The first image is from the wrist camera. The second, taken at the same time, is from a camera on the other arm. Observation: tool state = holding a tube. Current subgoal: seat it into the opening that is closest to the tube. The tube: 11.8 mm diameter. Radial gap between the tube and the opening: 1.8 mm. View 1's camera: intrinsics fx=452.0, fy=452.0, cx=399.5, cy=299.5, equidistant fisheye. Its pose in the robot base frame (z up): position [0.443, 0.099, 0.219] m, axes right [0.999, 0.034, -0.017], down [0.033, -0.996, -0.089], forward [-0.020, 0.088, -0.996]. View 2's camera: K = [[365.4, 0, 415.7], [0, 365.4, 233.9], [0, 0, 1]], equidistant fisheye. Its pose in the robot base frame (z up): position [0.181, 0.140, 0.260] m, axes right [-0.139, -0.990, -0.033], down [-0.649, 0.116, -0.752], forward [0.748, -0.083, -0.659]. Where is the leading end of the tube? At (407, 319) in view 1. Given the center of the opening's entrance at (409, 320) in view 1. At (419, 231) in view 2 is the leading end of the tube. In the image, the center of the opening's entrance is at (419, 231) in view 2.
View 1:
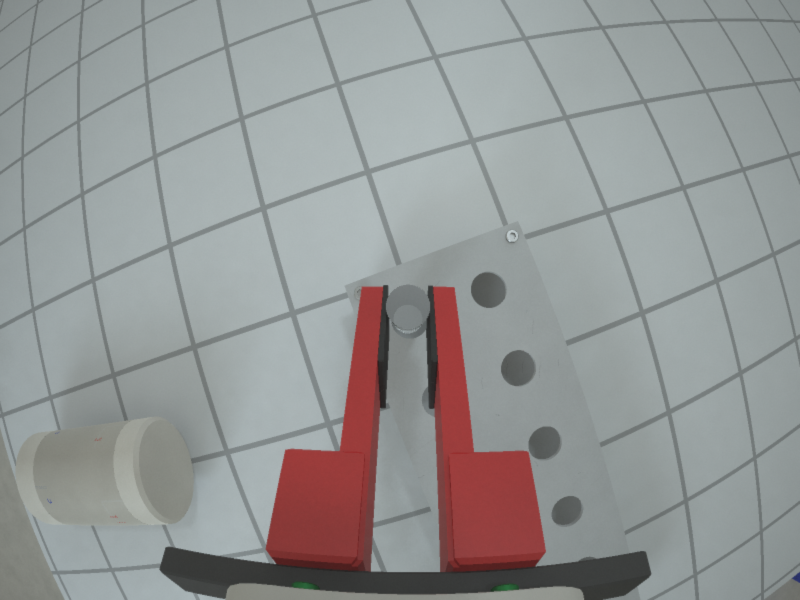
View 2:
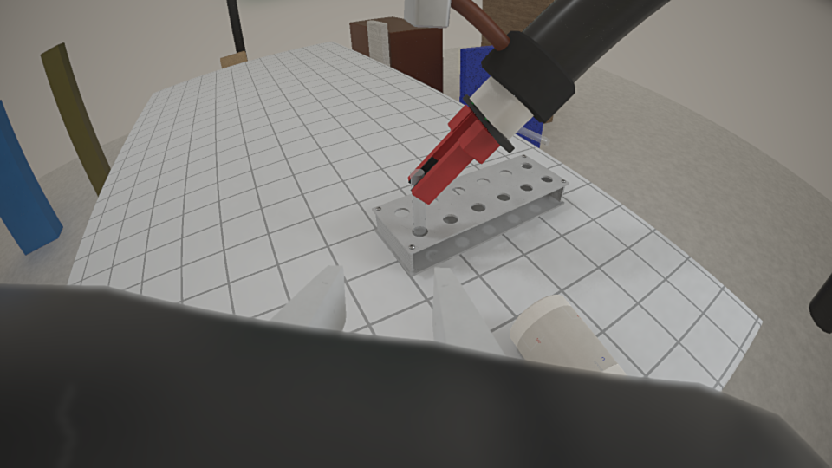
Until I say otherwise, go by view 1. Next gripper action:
It's lined up and straight, so guide it straight in.
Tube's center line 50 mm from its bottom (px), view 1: (408, 310)
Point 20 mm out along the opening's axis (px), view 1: (410, 317)
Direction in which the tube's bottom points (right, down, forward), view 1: [0.02, 0.09, 1.00]
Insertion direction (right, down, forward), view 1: [0.02, 0.09, 1.00]
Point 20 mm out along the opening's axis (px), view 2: (419, 215)
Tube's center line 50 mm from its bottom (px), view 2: (417, 187)
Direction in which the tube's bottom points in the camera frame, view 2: [0.04, 0.75, 0.66]
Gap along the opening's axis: 1 mm
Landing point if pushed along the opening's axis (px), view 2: (419, 232)
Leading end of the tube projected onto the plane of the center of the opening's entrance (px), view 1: (407, 319)
